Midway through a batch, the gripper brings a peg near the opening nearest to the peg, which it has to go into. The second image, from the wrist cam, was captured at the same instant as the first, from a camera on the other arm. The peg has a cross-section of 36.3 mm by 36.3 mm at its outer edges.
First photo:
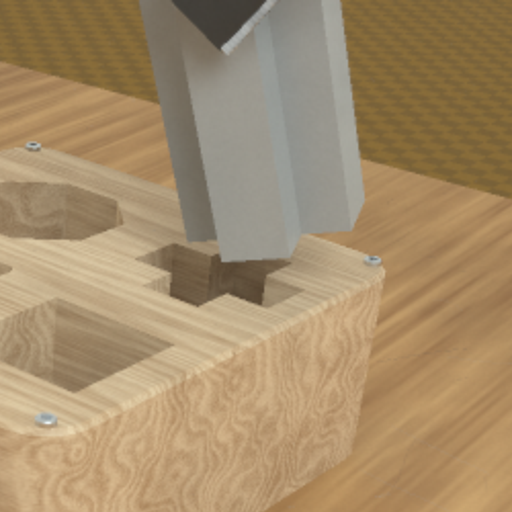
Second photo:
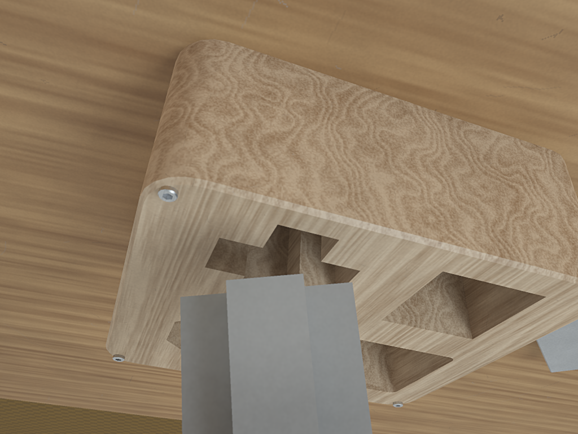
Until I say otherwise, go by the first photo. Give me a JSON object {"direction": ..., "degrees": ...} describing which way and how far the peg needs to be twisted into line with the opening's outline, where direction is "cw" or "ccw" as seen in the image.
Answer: {"direction": "cw", "degrees": 21}
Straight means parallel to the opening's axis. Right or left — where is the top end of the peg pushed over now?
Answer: It is pushed over to the left.
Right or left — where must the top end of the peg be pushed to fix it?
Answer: It must be pushed to the right.
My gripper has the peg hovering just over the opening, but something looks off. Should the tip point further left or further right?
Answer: Further left.
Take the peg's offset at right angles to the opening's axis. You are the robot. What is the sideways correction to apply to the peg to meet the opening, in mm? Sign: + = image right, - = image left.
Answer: -10.9 mm
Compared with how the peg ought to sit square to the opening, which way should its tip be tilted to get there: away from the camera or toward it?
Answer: Toward it
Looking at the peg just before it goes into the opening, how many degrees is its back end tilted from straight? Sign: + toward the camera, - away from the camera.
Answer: +4°
